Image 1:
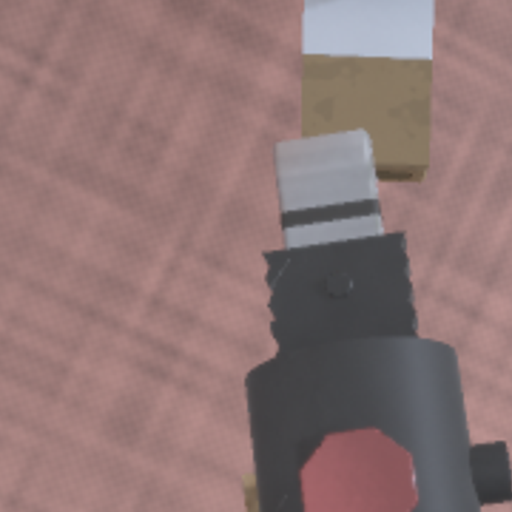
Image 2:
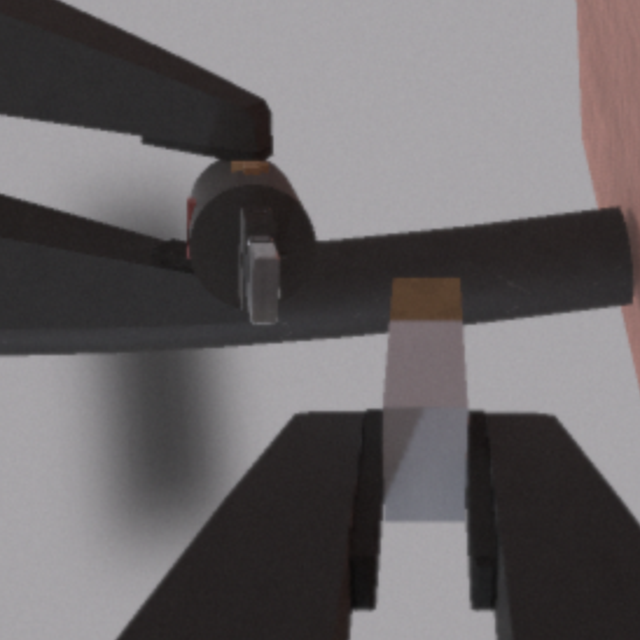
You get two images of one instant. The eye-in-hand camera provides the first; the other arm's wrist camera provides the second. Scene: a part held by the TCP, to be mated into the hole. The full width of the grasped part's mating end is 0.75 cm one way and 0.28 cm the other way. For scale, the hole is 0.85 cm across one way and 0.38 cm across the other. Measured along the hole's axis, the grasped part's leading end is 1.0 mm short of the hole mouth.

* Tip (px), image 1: (321,143)
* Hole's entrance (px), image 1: (364,174)
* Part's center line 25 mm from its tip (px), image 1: (363,462)
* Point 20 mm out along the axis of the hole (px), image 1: (359,393)
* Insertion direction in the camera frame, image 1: [0.03, -1.00, -0.03]
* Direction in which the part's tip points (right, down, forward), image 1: [-0.14, -0.97, 0.21]
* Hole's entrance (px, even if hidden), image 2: (426,325)
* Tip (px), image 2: (265,290)
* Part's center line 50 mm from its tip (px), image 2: (240,196)
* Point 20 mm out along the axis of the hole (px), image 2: (426,248)
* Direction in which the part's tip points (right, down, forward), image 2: [0.26, 0.28, -0.92]
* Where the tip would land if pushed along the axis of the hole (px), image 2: (263,295)
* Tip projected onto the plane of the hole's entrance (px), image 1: (321,130)
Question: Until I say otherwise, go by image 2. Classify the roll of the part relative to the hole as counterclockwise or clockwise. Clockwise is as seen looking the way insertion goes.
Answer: Counterclockwise
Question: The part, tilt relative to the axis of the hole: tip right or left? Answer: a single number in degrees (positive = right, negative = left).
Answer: 12
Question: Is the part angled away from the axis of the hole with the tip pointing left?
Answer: No
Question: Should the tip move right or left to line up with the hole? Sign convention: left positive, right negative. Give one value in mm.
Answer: -16.9
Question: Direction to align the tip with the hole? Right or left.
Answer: Right
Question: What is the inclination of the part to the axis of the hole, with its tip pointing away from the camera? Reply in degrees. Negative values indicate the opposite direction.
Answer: -11
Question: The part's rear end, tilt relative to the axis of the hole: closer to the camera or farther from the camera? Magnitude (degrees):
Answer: Farther, 11°
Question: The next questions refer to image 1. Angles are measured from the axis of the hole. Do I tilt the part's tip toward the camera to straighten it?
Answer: Yes.
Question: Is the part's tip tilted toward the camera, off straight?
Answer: No.
